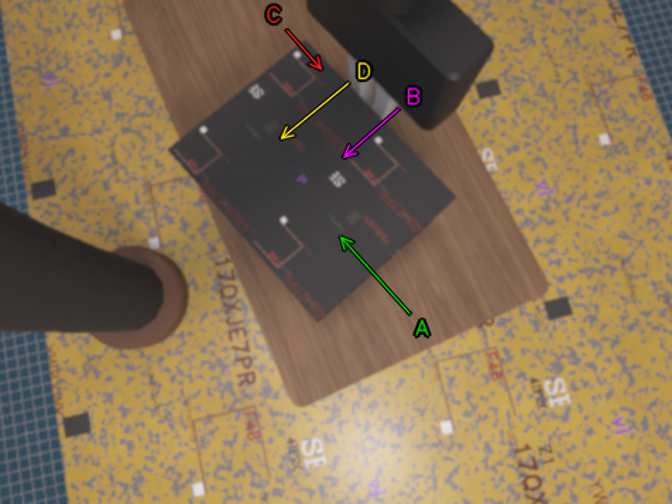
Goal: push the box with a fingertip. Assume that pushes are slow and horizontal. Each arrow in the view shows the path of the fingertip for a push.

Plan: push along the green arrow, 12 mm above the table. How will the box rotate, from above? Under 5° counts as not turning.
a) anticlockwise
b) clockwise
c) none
c
